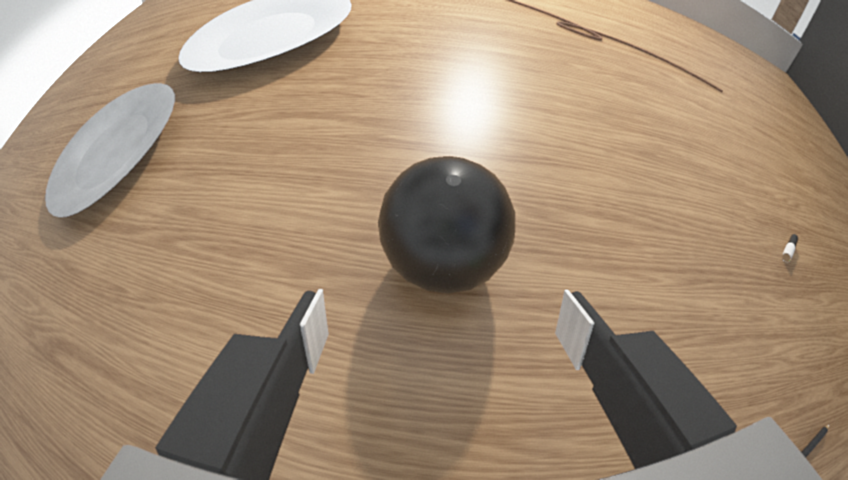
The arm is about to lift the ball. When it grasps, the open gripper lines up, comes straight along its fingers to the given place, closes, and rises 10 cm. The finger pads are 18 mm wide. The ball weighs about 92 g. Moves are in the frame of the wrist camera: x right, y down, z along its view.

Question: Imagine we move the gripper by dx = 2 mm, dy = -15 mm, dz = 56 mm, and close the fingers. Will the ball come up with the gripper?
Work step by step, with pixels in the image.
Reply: Open fingertips: (360, 258) and (522, 259)
Their height above the table: 23 mm
Way in: clear.
The fingers overlap it by 28 mm from their tips.
Width at the pads: 63 mm
Once gripped, the pads press on it about 10° from head-on.
Weight: about 92 g
Center of mass: (447, 224)
The pads can hold that.
Answer: Yes
